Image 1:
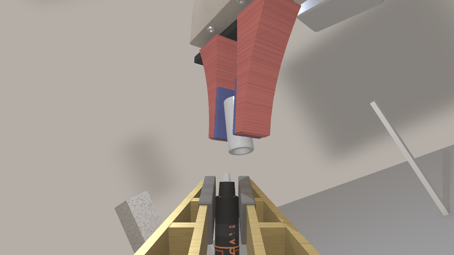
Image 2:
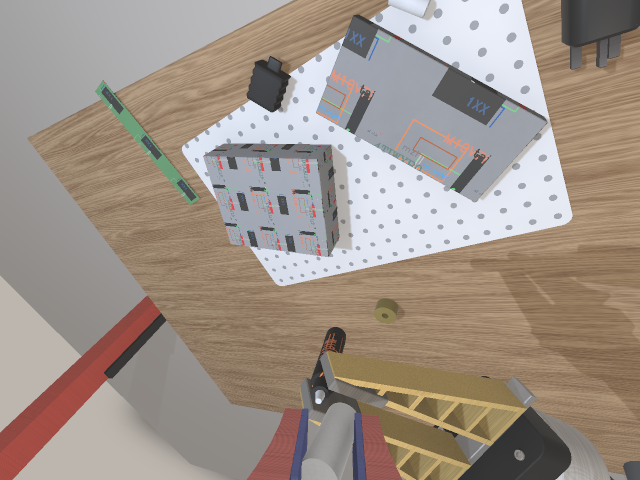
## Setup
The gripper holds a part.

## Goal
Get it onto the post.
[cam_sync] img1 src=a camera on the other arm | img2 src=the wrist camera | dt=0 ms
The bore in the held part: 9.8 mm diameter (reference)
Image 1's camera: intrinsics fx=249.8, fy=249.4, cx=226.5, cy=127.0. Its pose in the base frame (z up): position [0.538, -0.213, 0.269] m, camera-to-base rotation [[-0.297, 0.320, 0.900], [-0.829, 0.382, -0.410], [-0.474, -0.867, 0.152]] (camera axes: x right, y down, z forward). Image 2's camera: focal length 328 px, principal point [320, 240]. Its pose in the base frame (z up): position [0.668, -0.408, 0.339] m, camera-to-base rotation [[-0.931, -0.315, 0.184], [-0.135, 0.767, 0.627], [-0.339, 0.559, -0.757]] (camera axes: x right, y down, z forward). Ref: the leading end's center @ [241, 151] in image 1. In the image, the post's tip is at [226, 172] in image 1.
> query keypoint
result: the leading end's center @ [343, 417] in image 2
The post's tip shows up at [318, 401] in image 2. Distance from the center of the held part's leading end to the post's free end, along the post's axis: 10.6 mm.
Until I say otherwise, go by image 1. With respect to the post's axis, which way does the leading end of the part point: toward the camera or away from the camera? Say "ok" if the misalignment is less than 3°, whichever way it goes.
Toward

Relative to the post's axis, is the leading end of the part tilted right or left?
Right

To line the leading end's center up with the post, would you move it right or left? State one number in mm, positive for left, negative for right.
+8.0

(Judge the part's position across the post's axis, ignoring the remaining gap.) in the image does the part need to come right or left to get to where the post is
left

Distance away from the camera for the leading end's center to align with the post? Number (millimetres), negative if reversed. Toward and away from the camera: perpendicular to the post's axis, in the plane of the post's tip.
+9.2

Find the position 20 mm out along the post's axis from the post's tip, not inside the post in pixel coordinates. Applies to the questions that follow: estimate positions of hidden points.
[226, 138]

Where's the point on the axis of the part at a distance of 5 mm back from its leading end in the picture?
[240, 142]

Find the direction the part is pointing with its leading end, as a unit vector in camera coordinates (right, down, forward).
[0.09, 0.91, -0.40]

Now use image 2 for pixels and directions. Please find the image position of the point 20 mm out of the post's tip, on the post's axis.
[309, 433]

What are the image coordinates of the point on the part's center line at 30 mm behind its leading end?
[318, 477]

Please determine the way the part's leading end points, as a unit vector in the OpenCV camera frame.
[0.34, -0.13, 0.93]

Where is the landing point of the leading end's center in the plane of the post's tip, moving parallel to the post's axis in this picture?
[345, 401]

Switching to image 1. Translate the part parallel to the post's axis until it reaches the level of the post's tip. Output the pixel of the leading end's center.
[241, 171]

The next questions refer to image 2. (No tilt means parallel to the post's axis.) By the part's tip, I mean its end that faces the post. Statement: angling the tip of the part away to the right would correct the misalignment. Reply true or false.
false

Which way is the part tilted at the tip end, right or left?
Right
